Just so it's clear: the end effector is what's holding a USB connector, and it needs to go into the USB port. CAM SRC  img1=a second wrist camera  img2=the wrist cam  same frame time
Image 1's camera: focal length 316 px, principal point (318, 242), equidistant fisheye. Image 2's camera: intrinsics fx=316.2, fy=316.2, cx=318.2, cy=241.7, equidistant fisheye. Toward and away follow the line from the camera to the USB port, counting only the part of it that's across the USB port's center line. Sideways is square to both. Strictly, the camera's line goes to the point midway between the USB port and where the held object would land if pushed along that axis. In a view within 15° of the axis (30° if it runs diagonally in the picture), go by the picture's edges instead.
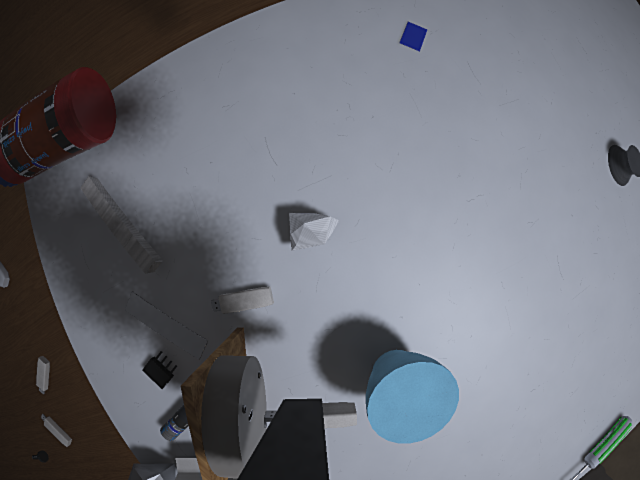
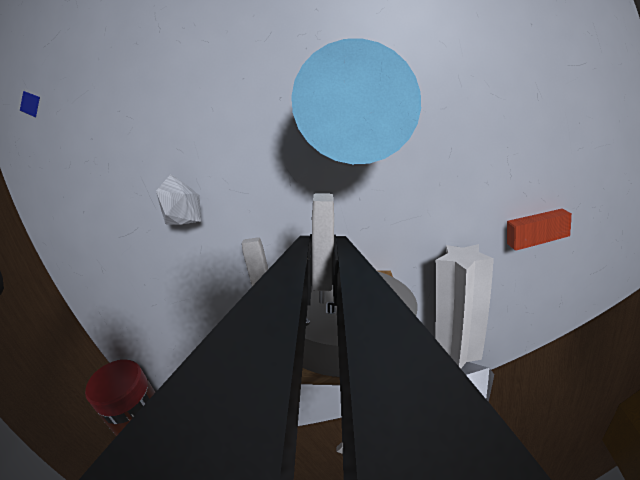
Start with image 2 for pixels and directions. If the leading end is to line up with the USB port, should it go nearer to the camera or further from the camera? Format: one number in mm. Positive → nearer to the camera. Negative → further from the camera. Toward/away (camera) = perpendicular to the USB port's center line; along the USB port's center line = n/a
-6.1
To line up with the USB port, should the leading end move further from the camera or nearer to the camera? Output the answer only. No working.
Further
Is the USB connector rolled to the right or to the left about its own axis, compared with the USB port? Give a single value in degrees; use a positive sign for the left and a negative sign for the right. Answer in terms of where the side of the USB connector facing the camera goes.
-1
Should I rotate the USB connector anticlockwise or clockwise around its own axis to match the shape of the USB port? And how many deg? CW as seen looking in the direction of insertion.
Clockwise, 1 deg
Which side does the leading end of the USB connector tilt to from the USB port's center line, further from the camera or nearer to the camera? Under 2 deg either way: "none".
none
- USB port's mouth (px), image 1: (250, 415)
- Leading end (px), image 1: (265, 415)
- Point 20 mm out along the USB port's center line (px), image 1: (290, 416)
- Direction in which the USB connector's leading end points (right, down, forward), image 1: [-1.00, 0.05, 0.00]
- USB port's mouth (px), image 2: (330, 307)
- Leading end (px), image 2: (322, 298)
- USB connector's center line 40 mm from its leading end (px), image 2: (323, 203)
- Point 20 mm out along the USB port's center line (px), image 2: (332, 267)
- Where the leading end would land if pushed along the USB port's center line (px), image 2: (321, 315)
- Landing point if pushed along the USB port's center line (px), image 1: (247, 415)
